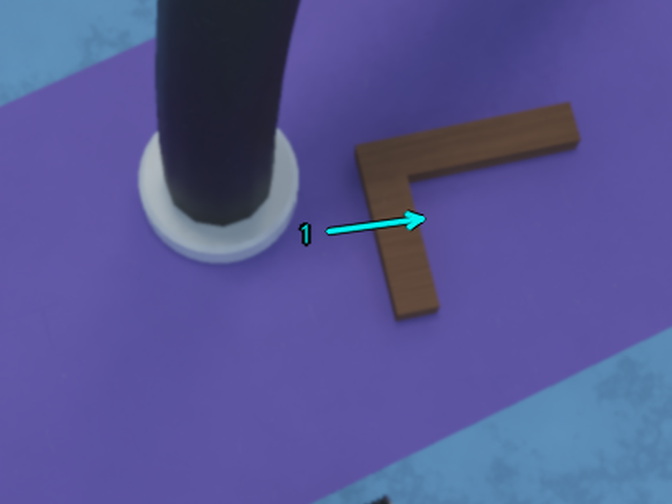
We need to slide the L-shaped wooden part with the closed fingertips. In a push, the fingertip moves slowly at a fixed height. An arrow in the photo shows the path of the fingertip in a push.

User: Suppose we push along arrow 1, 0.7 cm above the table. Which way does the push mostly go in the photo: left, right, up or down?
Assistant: right

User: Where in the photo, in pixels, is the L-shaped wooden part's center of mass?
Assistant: (441, 185)

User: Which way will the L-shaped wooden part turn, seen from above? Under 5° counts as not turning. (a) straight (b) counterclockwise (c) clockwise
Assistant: b
